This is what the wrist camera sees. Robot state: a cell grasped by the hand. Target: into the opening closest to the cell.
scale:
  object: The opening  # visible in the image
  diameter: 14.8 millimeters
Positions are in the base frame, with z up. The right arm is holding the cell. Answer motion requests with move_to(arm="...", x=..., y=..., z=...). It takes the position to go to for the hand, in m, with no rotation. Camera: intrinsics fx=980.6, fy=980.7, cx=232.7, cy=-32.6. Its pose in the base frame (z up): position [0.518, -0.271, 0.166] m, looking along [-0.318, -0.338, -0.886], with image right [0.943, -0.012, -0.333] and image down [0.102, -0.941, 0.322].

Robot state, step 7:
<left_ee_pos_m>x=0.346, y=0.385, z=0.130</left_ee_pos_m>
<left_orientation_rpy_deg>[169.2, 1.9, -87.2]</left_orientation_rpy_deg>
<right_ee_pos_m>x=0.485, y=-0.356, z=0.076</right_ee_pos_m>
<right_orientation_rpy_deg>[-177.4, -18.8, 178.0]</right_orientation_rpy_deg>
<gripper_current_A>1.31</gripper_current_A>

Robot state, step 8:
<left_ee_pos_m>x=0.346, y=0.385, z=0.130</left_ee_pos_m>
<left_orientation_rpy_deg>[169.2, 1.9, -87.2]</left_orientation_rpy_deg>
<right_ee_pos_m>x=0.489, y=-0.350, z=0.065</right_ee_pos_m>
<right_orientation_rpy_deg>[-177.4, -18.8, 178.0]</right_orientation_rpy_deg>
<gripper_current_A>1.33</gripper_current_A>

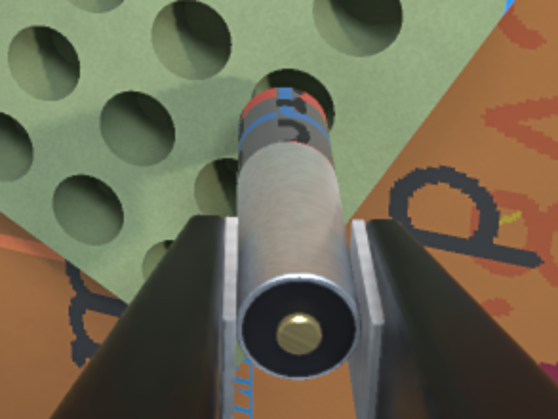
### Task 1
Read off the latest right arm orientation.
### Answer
[-177.4, -18.8, 178.0]
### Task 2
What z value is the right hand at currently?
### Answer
0.065 m
